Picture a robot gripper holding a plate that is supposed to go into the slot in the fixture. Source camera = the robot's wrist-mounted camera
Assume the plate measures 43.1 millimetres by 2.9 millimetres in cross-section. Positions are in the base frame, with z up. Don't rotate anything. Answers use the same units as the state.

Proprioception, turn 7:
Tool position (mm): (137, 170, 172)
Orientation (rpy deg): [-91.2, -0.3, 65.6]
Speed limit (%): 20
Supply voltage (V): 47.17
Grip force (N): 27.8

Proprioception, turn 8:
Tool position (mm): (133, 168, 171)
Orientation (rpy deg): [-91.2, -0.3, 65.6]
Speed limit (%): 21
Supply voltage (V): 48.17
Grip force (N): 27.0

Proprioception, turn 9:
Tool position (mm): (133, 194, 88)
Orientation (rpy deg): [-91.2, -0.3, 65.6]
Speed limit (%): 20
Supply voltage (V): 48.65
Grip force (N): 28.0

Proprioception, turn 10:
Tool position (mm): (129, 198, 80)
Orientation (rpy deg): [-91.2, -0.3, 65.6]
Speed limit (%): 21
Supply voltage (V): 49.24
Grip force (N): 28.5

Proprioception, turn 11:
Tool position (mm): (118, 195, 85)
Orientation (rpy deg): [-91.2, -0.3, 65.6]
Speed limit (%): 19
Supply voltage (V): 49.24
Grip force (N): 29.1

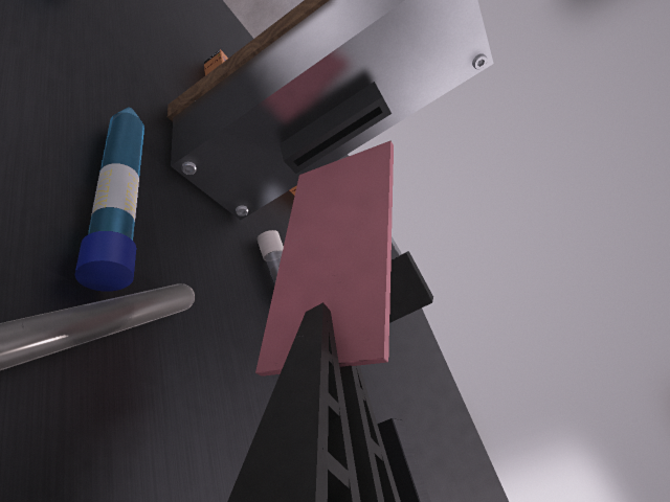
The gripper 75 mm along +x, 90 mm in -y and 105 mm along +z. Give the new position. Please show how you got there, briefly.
Now at (118, 195, 85)
Move by (75, -90, 105)
x: 118 + 75 = 193
y: 195 - 90 = 105
z: 85 + 105 = 190
So: (193, 105, 190)

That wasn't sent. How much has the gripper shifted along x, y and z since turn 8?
(-15, 27, -86)

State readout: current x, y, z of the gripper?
(118, 195, 85)
